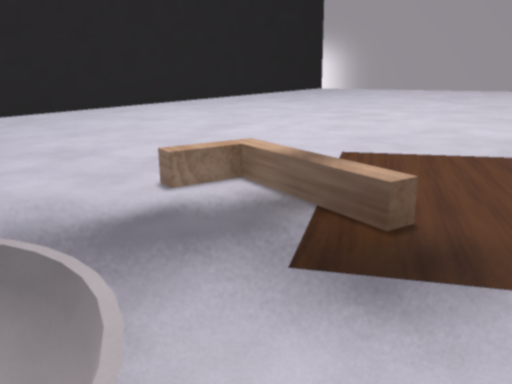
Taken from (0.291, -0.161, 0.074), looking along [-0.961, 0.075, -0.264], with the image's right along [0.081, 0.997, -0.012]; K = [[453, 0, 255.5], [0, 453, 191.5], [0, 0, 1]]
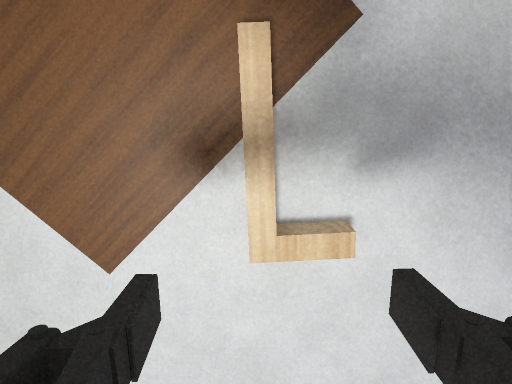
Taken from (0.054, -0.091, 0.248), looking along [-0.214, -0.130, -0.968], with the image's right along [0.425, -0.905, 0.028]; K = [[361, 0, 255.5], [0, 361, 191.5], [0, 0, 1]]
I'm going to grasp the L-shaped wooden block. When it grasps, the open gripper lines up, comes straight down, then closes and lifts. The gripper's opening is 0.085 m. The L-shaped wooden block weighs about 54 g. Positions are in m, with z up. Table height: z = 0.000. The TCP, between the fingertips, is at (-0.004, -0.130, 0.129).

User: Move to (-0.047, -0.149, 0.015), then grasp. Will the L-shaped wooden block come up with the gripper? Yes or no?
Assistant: No
